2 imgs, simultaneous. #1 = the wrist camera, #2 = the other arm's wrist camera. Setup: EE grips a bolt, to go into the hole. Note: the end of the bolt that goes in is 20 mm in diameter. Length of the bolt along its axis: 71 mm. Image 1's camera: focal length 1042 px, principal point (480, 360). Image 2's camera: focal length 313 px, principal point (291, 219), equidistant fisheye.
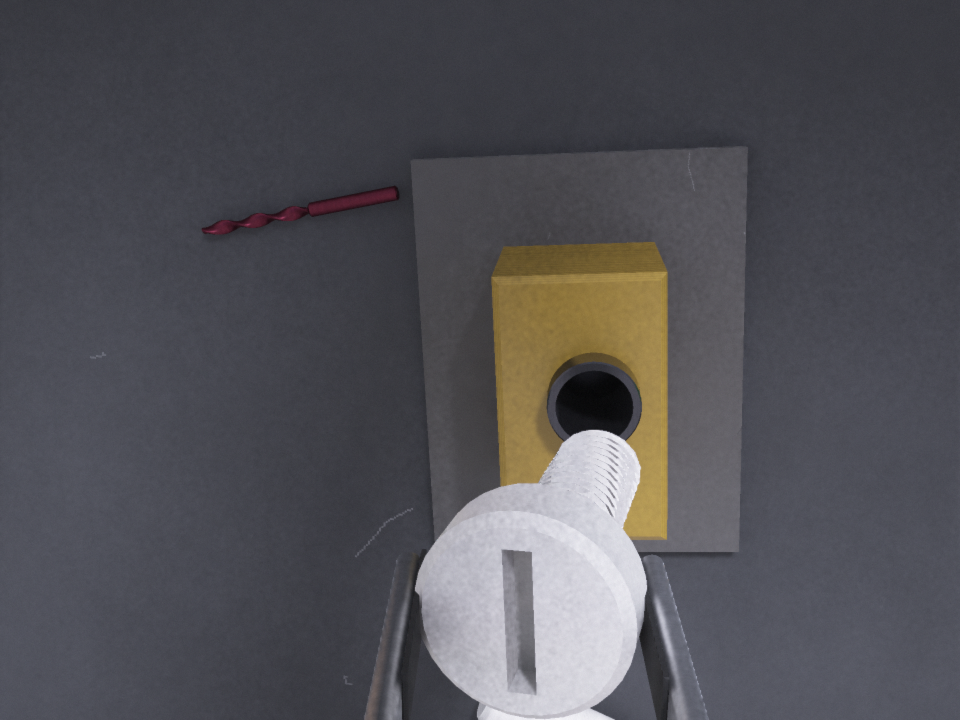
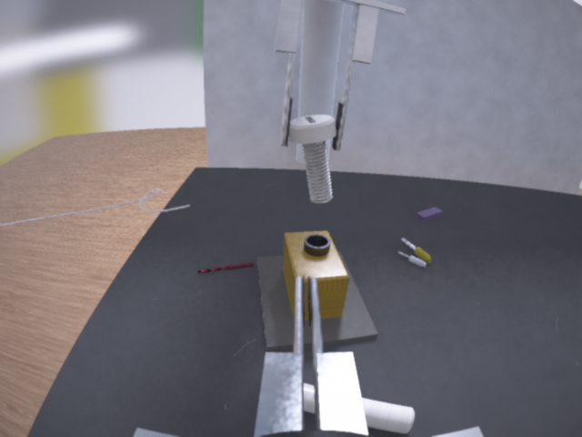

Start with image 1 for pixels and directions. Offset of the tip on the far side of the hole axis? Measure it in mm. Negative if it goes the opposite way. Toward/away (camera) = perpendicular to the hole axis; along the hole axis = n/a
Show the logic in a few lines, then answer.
Image 1: tip at (597, 469), hole at (594, 407)
Image 2: tip at (321, 198), hole at (317, 240)
Let g be the gap along the axis, d the offset away from image 1's camera, and s the offset to the right in image 1
s ≈ 0.1 mm
In image 1 it looks 13.9 mm out along the axis: 0.32 g + 0.95 d = 13.9
In image 2 it looks 37.4 mm out along the axis: 0.84 g - 0.52 d + 0.16 s = 37.4
Solving: g = 44.3 mm, d = -0.3 mm
Answer: -0.3
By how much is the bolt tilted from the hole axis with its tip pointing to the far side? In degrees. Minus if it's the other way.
1
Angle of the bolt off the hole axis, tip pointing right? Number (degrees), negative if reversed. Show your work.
Tip at (597, 469)
50 mm back along its center line: (547, 567)
If it were straight, that would be at (603, 572)
The difference has a component of 54.9 px left
At about 5.54 px/mm, that's 54.9 / 5.54 = 9.9 mm
Its rear end leans asin(9.9 / 50) = 11° that way, so its tip points right
Answer: 11
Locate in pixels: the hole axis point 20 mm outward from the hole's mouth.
(595, 433)
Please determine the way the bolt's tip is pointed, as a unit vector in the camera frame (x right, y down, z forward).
[0.29, -0.26, 0.92]
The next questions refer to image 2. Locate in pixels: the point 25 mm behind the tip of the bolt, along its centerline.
(317, 172)
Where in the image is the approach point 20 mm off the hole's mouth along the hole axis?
(319, 222)
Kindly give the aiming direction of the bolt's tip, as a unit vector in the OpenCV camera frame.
[0.16, 0.85, 0.50]
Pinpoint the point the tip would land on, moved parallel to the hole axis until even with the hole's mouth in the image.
(317, 240)
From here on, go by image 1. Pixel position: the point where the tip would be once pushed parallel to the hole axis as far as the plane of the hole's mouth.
(594, 407)
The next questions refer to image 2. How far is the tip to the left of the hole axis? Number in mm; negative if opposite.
0.0
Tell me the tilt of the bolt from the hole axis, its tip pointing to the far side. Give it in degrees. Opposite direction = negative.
2
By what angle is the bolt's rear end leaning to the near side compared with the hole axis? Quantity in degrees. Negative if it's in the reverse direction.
2
